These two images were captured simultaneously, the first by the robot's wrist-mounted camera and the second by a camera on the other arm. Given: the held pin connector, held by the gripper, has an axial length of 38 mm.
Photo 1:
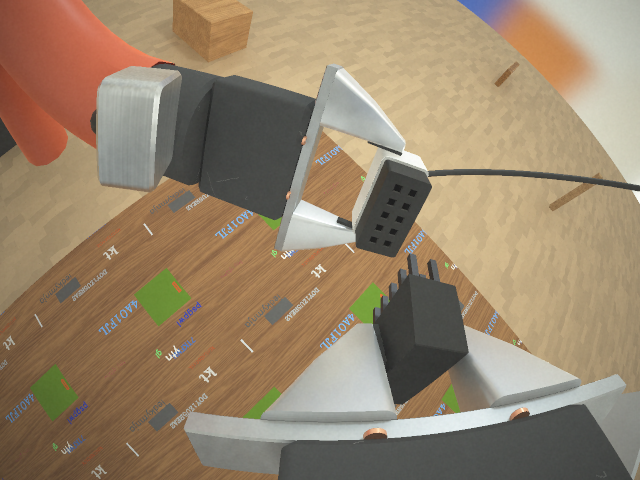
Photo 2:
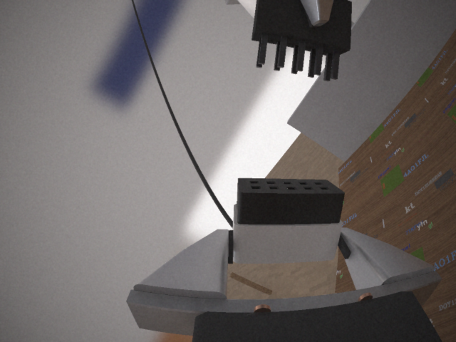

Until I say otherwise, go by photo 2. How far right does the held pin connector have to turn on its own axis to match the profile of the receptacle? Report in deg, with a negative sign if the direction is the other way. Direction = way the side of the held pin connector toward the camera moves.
-1

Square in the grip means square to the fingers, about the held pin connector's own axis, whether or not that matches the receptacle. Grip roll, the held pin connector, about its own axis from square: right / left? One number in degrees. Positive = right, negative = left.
-16

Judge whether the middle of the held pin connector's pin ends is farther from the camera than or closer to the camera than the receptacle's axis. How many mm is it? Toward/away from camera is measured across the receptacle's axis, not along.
Closer, 2.4 mm

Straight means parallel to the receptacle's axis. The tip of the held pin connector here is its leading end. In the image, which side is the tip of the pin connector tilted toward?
Left

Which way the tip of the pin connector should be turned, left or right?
It should be turned to the right.
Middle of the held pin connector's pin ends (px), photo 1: (402, 287)
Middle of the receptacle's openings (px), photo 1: (392, 217)
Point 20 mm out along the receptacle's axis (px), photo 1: (397, 241)
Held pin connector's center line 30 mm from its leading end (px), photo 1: (407, 357)
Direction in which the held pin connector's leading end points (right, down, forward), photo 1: [0.10, -0.64, 0.76]
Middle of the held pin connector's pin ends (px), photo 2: (296, 72)
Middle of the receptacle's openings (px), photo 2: (289, 185)
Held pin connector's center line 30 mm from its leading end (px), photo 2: (302, 10)
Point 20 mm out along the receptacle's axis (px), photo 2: (293, 141)
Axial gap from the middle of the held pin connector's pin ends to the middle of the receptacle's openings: 50.6 mm
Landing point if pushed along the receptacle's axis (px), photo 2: (290, 186)
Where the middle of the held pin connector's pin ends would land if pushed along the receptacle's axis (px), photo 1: (388, 216)

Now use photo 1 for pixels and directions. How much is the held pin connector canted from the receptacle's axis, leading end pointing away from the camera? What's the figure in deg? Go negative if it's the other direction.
-4

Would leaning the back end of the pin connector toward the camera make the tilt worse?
No

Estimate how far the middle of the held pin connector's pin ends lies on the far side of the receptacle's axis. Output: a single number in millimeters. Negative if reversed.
-1.6

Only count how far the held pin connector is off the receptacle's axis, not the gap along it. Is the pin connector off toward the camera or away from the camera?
toward the camera
